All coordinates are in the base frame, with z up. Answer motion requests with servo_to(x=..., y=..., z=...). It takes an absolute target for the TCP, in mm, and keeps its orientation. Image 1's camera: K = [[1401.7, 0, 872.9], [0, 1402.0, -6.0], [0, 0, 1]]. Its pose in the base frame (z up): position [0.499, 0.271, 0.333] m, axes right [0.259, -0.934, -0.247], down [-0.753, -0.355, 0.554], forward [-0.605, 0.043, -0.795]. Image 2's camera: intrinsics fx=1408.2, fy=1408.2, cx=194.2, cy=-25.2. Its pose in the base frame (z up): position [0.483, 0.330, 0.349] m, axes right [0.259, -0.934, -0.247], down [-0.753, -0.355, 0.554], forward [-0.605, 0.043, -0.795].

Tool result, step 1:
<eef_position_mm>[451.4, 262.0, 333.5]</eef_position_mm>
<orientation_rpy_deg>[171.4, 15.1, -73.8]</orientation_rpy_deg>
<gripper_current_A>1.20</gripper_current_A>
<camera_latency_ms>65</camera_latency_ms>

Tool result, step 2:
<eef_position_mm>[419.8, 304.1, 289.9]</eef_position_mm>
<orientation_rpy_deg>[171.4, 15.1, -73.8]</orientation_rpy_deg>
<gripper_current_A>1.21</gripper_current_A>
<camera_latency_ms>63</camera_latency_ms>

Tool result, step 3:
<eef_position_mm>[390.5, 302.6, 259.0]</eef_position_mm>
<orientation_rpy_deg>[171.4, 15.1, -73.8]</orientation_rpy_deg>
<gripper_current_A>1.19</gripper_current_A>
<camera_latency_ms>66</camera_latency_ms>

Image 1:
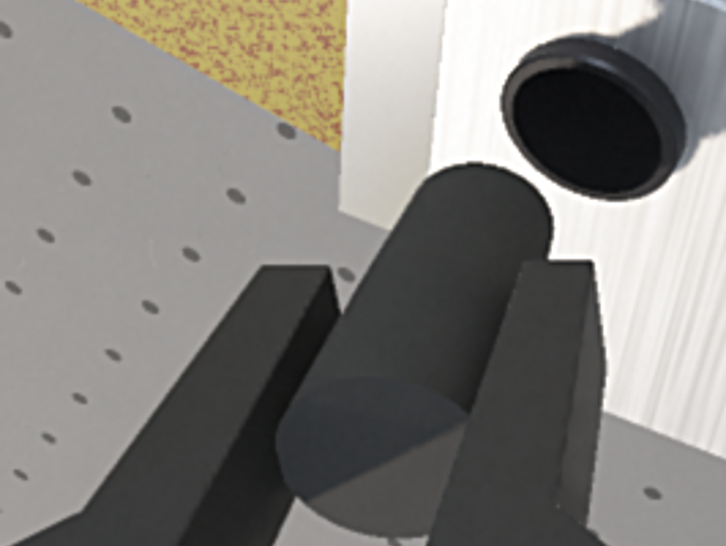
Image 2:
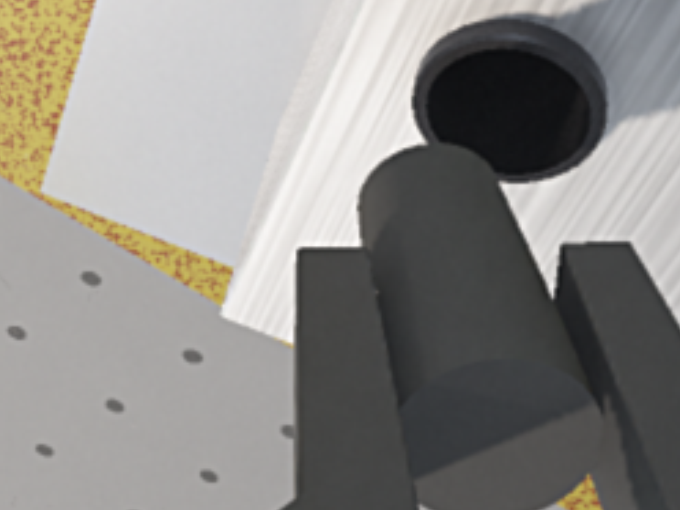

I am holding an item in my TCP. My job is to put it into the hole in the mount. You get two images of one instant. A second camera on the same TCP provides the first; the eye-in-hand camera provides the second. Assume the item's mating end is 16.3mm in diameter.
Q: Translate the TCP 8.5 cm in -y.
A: servo_to(x=390.5, y=217.6, z=259.0)
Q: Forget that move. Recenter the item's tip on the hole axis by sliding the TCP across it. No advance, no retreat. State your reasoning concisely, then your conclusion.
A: Now at [390.5, 302.6, 259.0]
Move by [5.0, -5.3, 0.0]
x: 390.5 + 5.0 = 395.5
y: 302.6 - 5.3 = 297.3
z: 259.0 + 0.0 = 259.0
So: servo_to(x=395.5, y=297.3, z=259.0)
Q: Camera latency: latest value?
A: 66 ms
